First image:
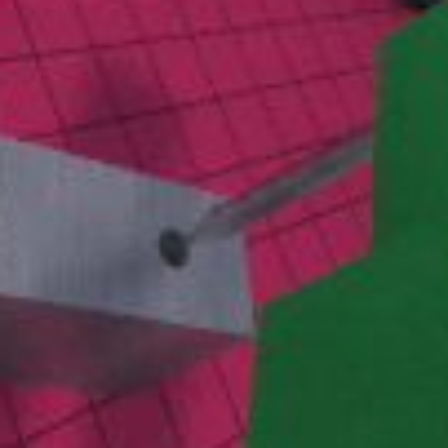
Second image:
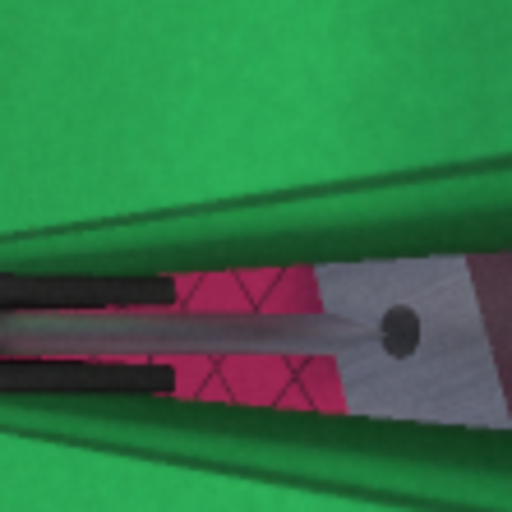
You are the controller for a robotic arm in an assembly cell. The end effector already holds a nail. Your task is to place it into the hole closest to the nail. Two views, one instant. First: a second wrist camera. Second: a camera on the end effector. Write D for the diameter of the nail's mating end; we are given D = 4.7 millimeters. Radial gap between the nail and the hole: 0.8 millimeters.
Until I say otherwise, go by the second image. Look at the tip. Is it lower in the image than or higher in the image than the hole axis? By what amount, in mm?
0.4 mm lower
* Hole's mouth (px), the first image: [173, 248]
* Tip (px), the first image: [183, 243]
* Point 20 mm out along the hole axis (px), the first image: [269, 196]
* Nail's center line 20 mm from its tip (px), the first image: [279, 190]
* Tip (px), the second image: [384, 334]
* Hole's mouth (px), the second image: [399, 331]
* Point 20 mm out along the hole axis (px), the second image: [249, 329]
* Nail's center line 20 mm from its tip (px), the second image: [232, 333]
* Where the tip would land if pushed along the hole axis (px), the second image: [403, 334]
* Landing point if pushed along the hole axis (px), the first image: [171, 250]
